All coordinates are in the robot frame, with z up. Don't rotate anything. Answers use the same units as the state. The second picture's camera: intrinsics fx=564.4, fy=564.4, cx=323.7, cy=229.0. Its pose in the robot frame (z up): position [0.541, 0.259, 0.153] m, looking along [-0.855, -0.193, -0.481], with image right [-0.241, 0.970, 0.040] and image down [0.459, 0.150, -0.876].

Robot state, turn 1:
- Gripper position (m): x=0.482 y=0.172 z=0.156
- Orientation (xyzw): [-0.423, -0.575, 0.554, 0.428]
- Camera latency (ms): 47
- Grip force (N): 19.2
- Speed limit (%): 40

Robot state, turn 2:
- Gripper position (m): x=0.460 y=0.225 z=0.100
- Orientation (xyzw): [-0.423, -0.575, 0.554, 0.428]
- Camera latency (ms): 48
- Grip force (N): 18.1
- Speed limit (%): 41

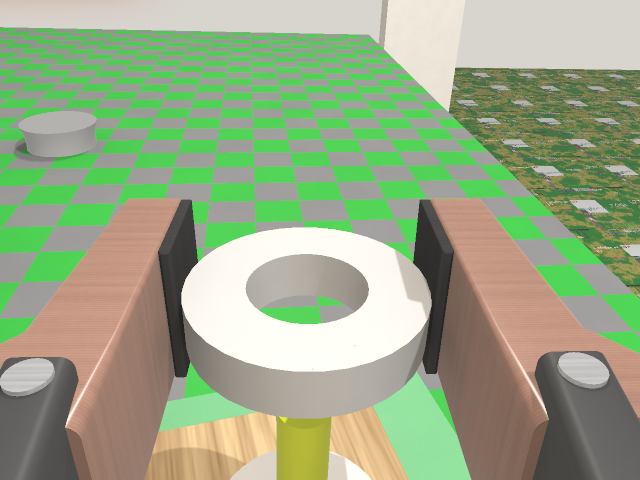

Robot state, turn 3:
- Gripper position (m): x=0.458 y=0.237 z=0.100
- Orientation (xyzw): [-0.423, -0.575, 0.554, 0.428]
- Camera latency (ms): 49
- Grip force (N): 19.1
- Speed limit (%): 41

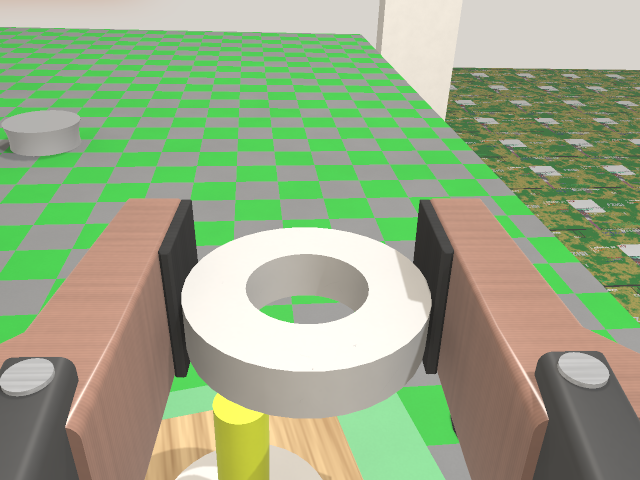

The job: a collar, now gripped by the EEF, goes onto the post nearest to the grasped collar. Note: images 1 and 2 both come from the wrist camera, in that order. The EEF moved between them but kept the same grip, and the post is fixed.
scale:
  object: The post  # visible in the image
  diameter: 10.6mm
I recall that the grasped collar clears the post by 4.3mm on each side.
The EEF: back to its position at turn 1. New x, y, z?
x=0.482 y=0.172 z=0.156
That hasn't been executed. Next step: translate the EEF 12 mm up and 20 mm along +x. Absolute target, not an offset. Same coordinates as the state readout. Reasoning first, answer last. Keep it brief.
Now at x=0.458 y=0.237 z=0.100
Move by x=0.020 y=0.000 z=0.012
x: 0.458 + 0.020 = 0.478
y: 0.237 + 0.000 = 0.237
z: 0.100 + 0.012 = 0.112
So: x=0.478 y=0.237 z=0.112
